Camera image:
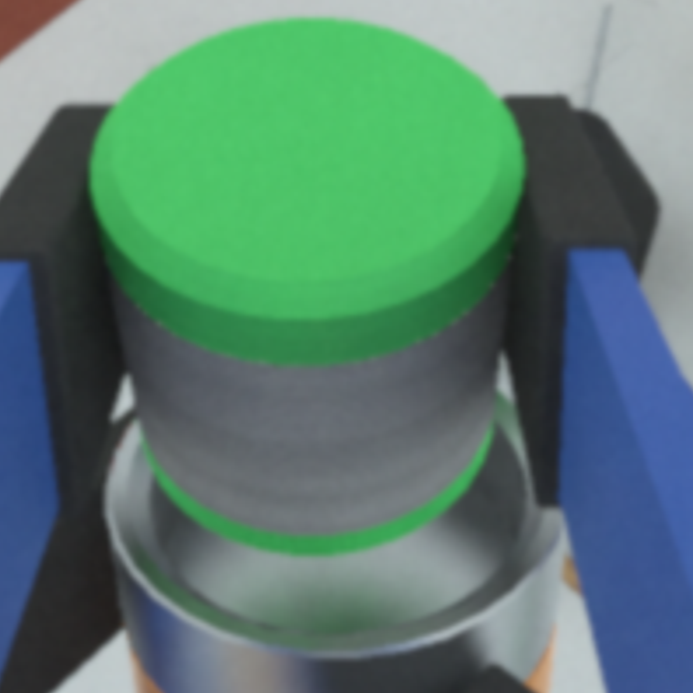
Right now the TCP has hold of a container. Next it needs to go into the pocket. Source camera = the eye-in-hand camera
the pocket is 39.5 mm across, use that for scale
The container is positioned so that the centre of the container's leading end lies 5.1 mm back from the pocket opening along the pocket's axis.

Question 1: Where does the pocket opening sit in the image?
(337, 468)
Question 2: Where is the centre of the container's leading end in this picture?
(317, 410)
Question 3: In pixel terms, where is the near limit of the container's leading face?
(320, 548)
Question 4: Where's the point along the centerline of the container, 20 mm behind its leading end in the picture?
(312, 283)
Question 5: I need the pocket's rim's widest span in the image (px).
382
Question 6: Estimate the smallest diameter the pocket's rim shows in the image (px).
266
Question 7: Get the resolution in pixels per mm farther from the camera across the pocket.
6.7
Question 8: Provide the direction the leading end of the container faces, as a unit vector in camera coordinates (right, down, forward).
[0.01, 0.69, 0.72]
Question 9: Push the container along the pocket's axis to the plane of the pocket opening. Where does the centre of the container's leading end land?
(318, 448)
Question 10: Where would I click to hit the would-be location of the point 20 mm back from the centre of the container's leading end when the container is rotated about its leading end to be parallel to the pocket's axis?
(311, 251)
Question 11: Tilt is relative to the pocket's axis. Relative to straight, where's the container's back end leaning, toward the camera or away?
It's leaning toward the camera.
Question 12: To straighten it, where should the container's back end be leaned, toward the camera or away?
It should be leaned away from the camera.
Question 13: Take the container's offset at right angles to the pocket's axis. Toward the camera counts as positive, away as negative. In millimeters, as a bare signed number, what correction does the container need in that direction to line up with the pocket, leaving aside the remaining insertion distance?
3
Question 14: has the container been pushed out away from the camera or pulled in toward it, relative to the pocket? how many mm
pushed out away from the camera, 3 mm
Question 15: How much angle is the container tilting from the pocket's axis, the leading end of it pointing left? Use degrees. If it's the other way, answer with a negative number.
0.1
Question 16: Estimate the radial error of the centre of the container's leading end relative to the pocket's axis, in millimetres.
4
